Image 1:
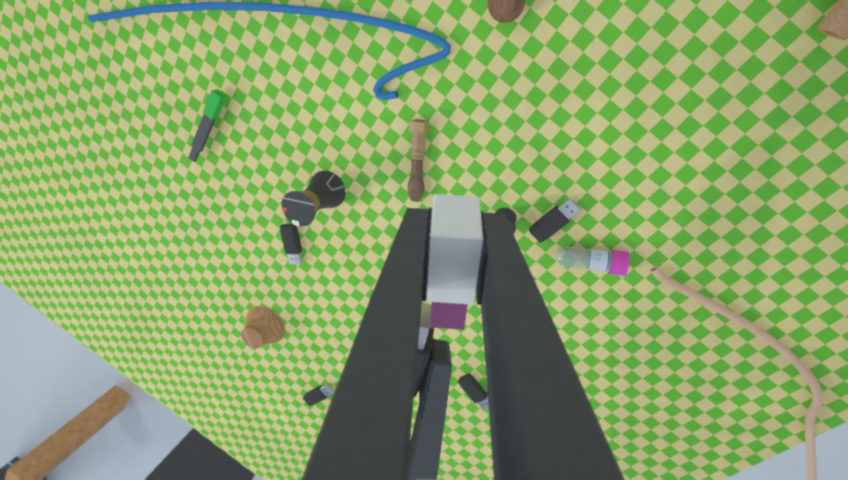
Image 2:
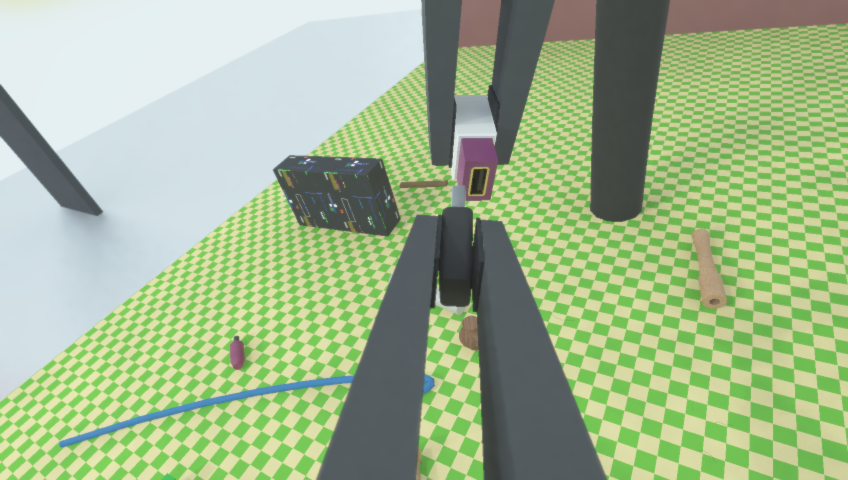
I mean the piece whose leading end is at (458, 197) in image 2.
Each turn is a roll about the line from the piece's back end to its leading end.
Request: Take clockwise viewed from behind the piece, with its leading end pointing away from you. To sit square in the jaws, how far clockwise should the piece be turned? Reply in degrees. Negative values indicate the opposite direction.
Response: 5
